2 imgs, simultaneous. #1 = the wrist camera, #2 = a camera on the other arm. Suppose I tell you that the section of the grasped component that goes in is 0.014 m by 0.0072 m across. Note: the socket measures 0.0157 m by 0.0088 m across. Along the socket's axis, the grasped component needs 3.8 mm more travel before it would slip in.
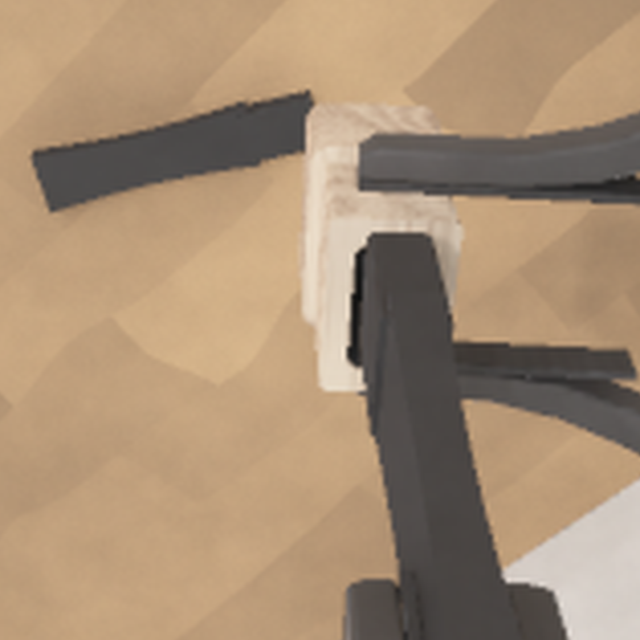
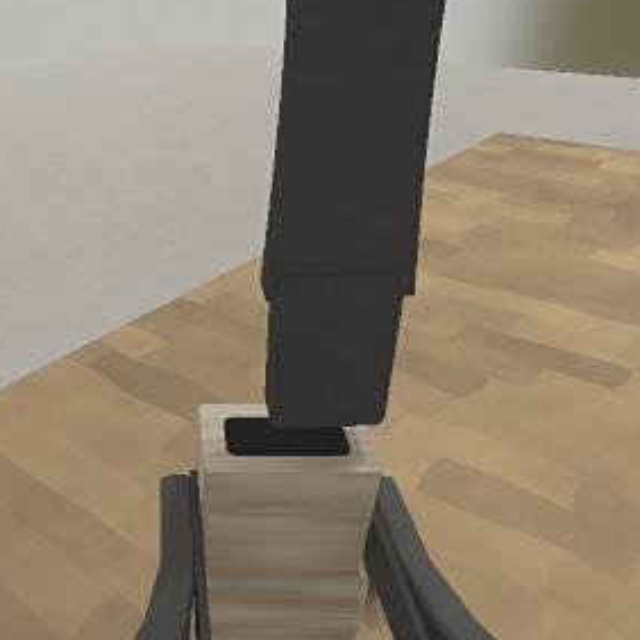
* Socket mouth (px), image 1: x=388, y=309
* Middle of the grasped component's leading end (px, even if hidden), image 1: x=394, y=288
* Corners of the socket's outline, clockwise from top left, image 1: x=355, y=244, x=433, y=246, x=420, y=370, x=345, y=368
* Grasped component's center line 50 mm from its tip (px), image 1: x=444, y=572
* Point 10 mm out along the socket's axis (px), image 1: x=396, y=348
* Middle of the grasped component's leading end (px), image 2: x=322, y=411
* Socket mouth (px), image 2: x=285, y=435
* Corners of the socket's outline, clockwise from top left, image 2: x=222, y=416, x=339, y=416, x=353, y=456, x=227, y=456
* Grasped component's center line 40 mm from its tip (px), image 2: x=357, y=68
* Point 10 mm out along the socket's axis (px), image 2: x=293, y=369
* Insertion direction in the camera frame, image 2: [0.00, 0.83, 0.56]
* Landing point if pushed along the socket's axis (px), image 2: x=318, y=435
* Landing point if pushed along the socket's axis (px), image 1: x=391, y=274
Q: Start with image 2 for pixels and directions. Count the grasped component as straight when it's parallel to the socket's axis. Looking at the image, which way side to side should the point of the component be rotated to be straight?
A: Left
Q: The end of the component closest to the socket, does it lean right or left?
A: It leans right.
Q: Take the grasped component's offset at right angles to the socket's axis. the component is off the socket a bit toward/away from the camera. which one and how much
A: away, 1 mm
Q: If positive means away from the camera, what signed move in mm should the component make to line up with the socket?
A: -1 mm
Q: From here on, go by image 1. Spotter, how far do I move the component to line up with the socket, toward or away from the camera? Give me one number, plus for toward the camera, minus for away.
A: -4 mm
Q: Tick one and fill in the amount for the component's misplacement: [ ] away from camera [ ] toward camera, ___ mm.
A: Toward camera, 4 mm
